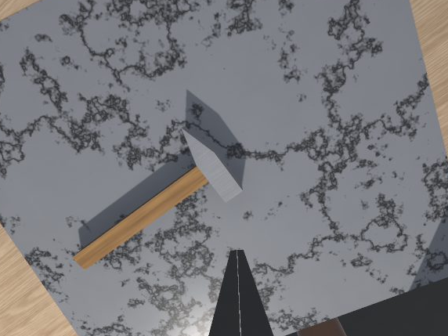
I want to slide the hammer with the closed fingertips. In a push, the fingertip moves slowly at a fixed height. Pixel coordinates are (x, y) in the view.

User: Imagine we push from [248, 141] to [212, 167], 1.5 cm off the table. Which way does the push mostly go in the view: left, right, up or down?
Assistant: left

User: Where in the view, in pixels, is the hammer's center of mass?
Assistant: [205, 174]

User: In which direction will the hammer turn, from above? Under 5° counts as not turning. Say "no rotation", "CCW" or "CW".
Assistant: no rotation
